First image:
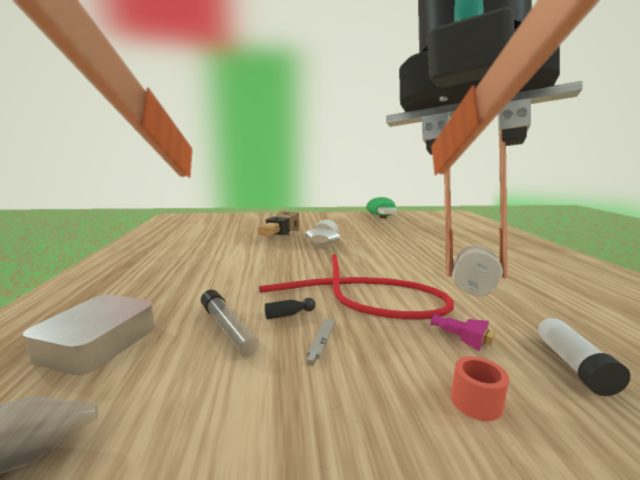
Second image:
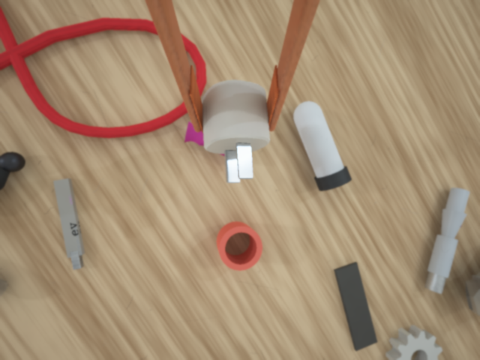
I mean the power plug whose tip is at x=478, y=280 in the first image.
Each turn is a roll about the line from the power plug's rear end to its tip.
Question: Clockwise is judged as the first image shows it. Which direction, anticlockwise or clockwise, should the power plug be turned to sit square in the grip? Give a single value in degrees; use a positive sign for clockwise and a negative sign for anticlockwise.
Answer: -25
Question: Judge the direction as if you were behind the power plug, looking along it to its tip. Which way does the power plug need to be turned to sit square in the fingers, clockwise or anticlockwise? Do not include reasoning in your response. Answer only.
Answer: Clockwise
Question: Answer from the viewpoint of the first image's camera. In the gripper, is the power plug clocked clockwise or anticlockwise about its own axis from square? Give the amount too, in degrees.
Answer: Clockwise, 25°
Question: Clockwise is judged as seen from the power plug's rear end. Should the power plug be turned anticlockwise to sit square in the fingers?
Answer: No
